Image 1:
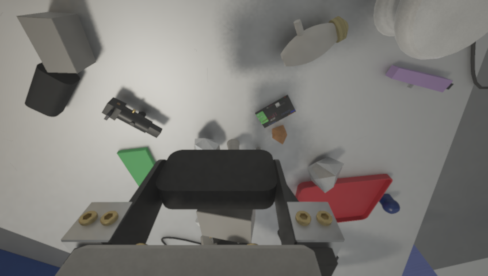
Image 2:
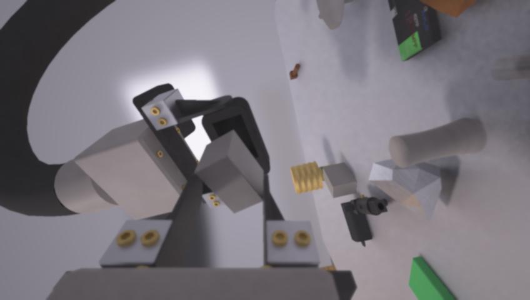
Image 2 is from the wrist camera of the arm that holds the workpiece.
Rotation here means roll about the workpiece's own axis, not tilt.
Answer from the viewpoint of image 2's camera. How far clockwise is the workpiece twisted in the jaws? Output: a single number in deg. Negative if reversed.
-31.5
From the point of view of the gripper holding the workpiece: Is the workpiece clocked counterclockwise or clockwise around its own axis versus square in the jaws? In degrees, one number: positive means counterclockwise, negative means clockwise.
+31.5
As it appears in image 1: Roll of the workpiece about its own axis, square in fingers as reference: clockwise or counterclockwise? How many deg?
Clockwise, 31.5 deg
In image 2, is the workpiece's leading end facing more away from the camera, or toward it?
Away
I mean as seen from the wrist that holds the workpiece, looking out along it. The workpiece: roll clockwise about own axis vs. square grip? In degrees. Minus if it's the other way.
-31.5
